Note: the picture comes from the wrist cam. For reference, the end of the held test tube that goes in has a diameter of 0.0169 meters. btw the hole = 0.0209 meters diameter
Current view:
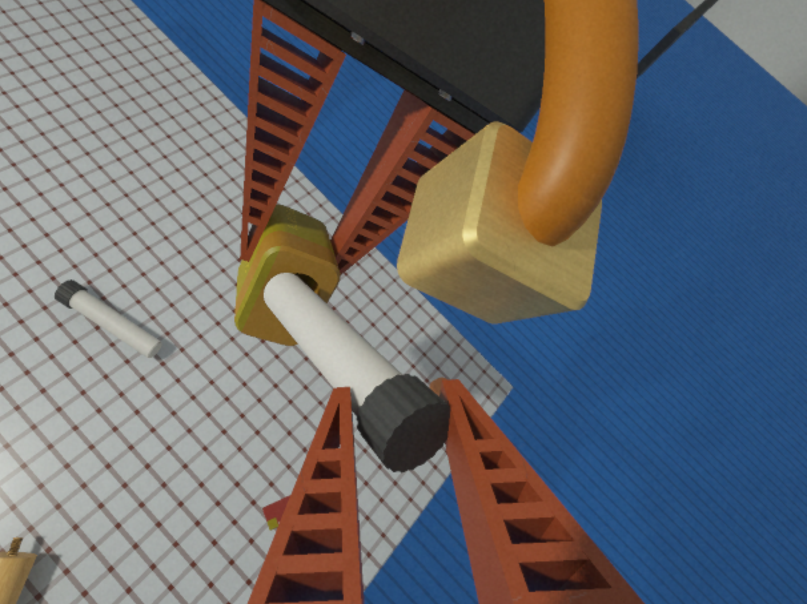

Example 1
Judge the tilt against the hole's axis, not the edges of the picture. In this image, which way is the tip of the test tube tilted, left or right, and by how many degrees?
Left, 19.4 degrees
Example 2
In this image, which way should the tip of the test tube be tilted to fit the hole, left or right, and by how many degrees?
Right, 19.4 degrees
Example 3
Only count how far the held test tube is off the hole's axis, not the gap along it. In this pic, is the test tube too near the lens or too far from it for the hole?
Too near
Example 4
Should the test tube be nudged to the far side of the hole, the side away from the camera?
Yes
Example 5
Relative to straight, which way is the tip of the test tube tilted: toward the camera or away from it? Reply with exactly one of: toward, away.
away
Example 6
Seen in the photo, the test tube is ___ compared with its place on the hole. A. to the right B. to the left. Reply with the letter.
B
